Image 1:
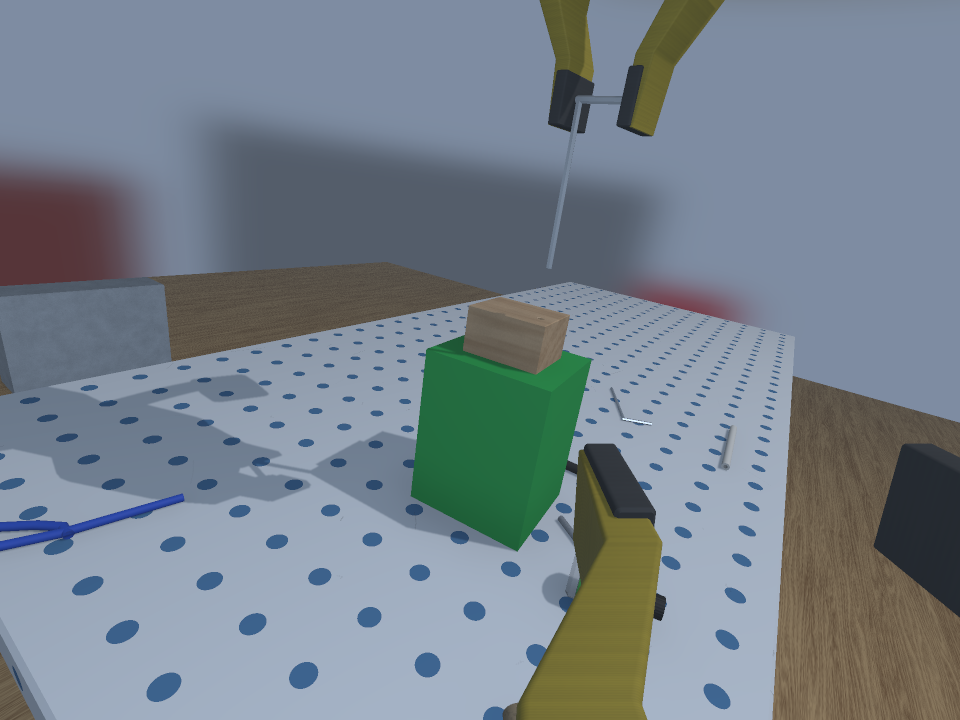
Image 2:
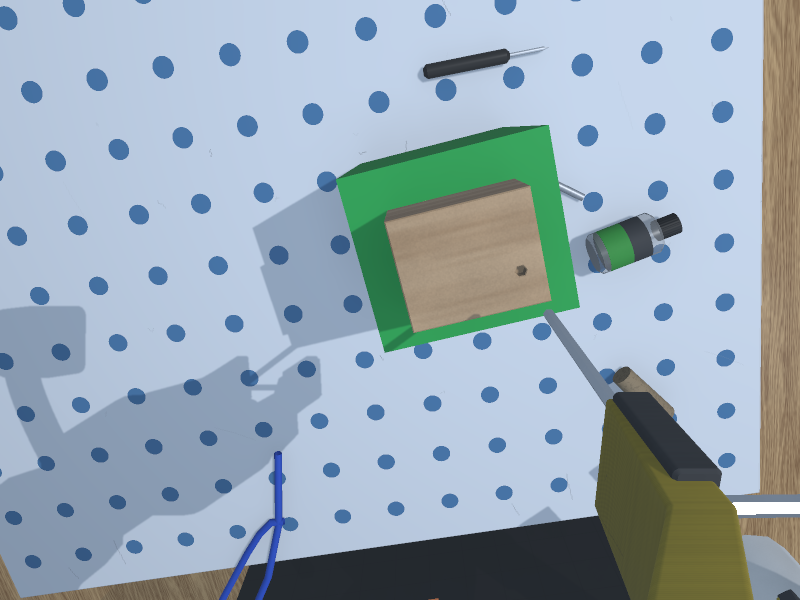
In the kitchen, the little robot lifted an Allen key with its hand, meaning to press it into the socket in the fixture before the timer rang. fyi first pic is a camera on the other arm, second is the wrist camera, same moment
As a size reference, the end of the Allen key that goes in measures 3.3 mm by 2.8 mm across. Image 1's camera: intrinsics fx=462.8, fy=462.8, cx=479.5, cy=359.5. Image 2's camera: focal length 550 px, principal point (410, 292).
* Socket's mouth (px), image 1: (540, 318)
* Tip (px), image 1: (548, 268)
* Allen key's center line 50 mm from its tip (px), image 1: (567, 167)
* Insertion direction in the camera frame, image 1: [-0.14, 0.93, 0.35]
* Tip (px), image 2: (548, 313)
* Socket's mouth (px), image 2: (521, 271)
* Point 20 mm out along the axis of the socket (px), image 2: (533, 287)
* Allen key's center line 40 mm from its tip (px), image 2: (596, 380)
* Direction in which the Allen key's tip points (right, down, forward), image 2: [-0.02, -0.33, 0.95]
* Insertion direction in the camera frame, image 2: [0.00, -0.28, 0.96]
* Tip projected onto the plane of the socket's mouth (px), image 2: (527, 286)
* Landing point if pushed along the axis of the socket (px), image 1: (538, 320)
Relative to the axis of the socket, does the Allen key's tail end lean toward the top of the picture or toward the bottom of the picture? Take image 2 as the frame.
Down
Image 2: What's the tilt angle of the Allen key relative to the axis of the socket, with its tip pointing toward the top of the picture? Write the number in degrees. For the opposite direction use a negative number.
3
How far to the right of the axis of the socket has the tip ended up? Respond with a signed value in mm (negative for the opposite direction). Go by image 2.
2.5
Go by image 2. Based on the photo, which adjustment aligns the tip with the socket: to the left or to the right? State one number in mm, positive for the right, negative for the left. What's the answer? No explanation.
-2.5
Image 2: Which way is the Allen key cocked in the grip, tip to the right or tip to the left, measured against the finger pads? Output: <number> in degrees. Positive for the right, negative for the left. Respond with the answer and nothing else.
-1
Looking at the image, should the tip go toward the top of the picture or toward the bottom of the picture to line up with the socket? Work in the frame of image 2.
Up
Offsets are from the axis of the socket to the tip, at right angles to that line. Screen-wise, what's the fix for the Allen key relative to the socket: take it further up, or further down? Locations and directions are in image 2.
Take it further up on the screen.
